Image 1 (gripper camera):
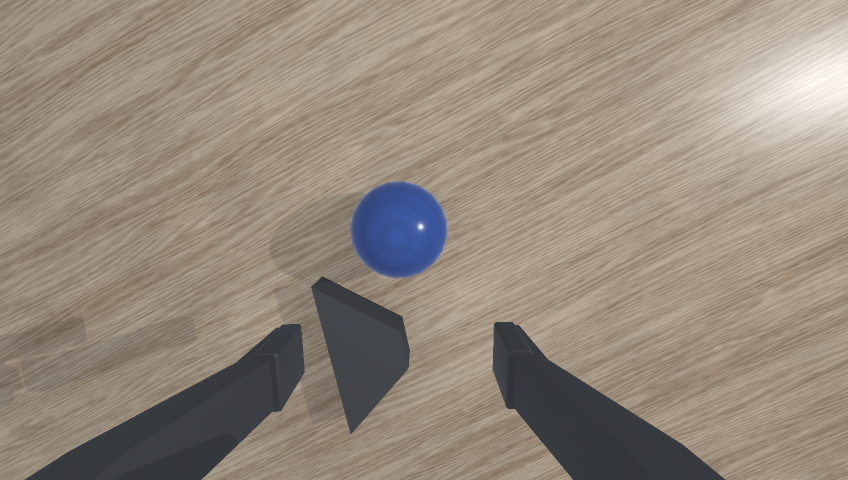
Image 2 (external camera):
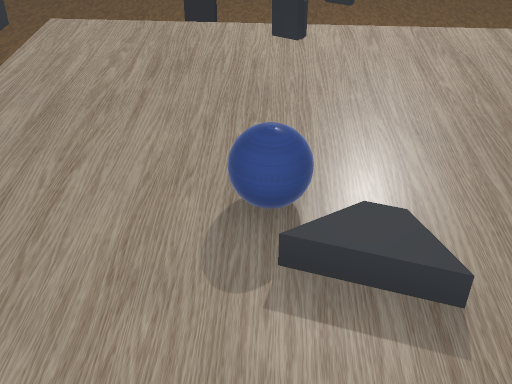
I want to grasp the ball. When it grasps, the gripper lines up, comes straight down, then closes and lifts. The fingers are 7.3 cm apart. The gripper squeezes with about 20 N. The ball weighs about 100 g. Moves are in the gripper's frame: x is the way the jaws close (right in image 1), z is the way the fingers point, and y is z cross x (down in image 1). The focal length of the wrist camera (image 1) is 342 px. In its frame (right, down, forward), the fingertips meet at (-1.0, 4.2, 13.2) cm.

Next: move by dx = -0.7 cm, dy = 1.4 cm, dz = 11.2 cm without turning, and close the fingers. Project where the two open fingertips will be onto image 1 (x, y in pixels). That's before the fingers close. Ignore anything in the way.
(348, 290) and (450, 289)

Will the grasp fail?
Yes

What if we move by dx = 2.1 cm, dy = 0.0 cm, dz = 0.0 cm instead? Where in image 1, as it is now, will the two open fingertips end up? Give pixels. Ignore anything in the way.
(358, 348) and (548, 346)

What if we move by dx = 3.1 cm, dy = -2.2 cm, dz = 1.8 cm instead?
(386, 278) and (557, 276)

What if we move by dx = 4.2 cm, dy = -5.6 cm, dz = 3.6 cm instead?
(413, 196) and (571, 194)

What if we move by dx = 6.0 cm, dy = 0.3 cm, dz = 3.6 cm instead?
(451, 316) and (599, 314)
